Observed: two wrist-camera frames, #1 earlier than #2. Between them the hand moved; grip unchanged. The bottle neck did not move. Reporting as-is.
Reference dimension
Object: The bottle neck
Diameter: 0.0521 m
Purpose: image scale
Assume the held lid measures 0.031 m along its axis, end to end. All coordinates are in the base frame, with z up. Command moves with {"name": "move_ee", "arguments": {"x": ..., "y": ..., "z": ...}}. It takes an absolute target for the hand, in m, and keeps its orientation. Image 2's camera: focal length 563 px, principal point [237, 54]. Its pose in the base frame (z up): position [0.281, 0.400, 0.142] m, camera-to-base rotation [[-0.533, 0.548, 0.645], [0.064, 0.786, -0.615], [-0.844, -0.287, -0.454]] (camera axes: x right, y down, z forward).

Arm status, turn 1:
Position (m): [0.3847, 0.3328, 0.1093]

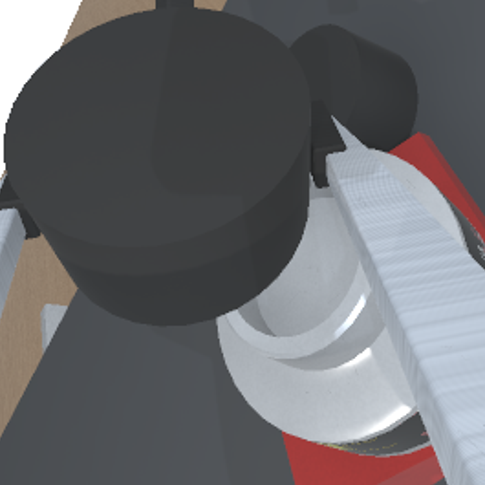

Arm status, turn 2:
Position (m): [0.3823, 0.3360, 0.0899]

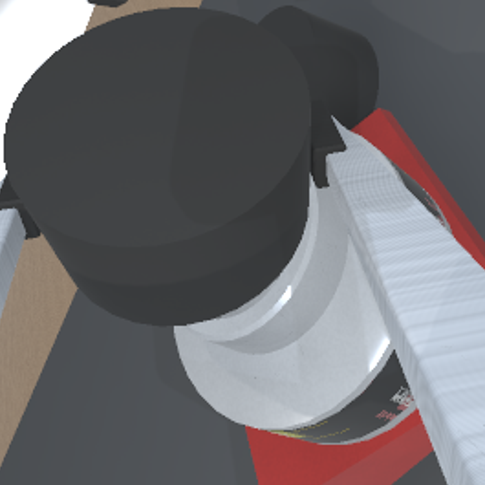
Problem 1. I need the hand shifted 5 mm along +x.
{"name": "move_ee", "arguments": {"x": 0.3873, "y": 0.3360, "z": 0.0899}}
